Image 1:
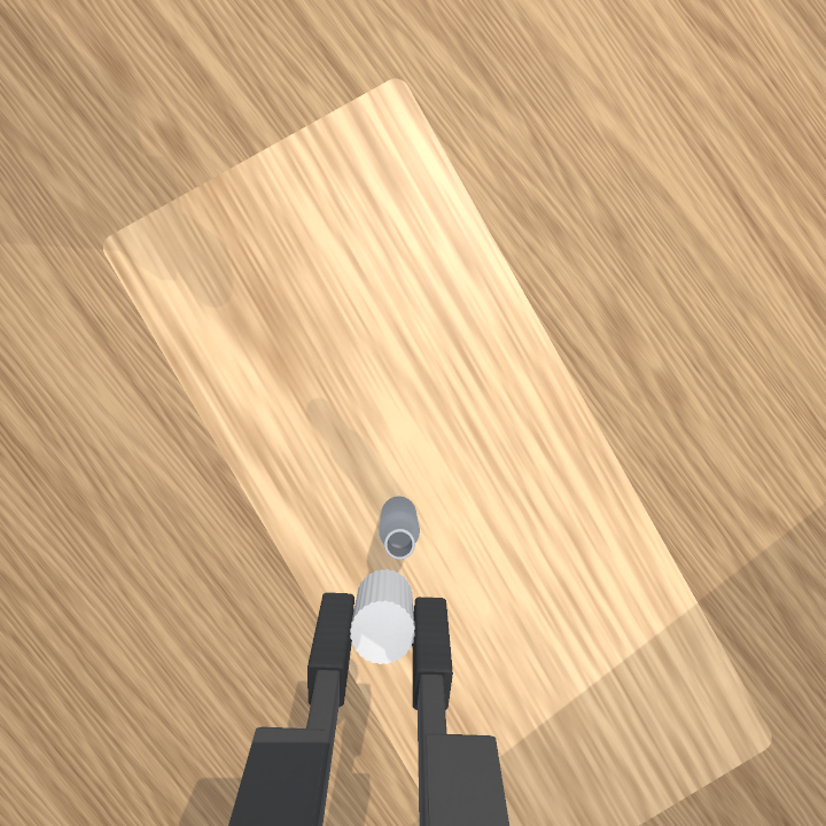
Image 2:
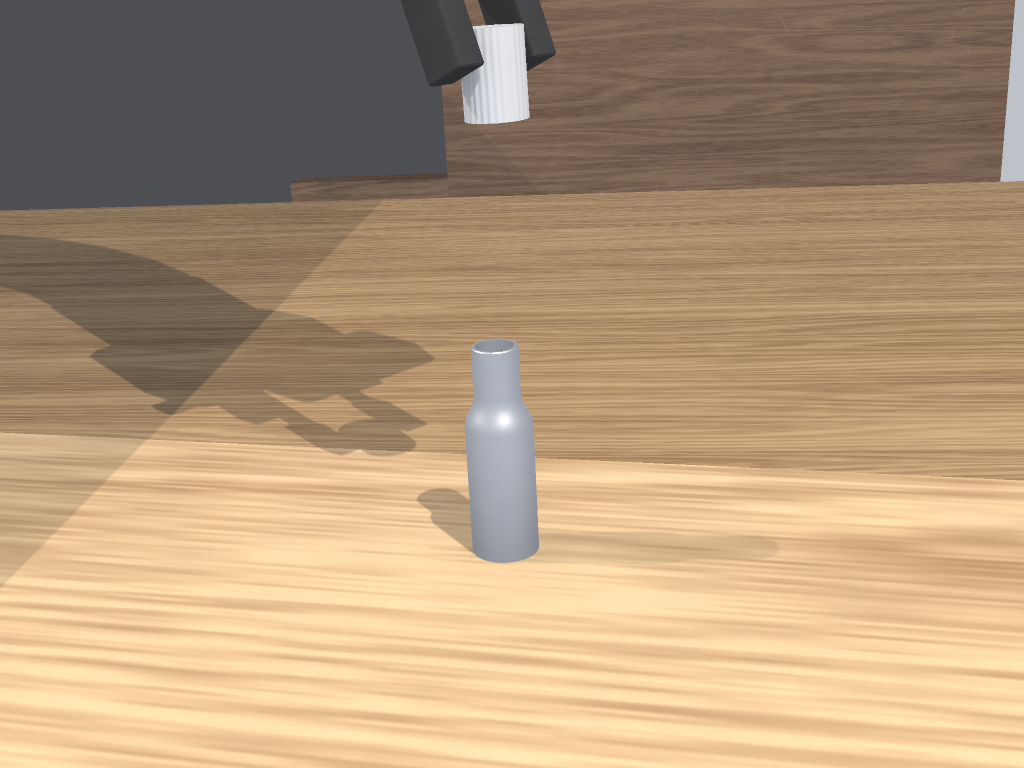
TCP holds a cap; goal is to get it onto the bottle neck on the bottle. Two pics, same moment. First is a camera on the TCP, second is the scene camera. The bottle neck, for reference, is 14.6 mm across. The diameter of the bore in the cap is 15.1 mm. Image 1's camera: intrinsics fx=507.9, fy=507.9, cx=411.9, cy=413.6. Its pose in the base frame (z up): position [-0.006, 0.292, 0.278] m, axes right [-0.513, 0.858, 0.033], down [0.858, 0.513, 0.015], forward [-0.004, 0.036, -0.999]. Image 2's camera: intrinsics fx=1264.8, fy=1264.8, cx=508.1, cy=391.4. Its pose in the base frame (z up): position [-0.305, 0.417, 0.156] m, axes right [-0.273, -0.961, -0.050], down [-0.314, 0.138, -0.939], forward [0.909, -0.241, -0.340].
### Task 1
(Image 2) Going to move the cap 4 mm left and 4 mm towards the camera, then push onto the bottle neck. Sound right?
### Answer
Yes. It's already straight, so go ahead.
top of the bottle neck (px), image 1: x=399, y=544
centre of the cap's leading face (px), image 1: x=384, y=596
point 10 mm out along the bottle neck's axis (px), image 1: x=399, y=550
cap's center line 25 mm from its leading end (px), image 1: x=382, y=631
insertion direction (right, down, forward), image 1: [-0.03, -0.02, 1.00]
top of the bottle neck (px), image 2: x=494, y=345
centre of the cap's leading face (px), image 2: x=497, y=119
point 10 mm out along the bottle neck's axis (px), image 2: x=492, y=313
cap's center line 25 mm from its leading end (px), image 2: x=490, y=29
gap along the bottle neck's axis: 67 mm
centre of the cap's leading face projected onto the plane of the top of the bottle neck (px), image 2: x=508, y=341
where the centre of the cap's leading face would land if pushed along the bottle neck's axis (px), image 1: x=387, y=543
